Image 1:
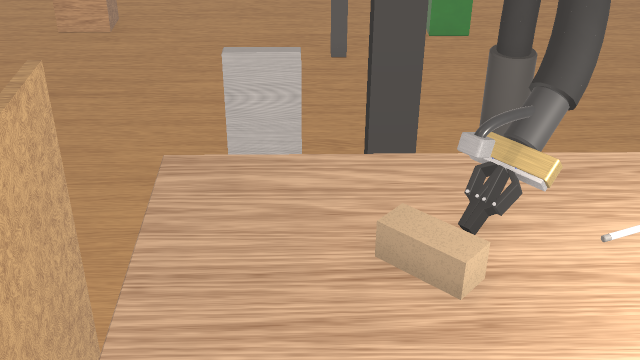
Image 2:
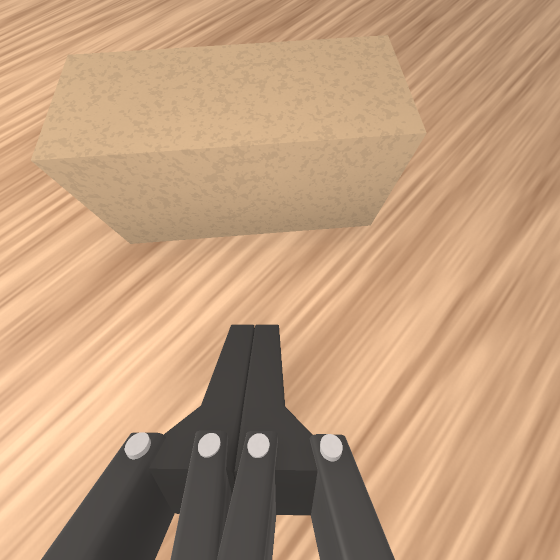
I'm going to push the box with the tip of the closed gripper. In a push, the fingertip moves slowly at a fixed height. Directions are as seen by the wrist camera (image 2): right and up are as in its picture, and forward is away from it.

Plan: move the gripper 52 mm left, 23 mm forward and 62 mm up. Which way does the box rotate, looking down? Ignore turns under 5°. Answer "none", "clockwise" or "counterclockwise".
clockwise

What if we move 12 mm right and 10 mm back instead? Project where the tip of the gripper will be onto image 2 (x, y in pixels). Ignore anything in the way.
(288, 355)
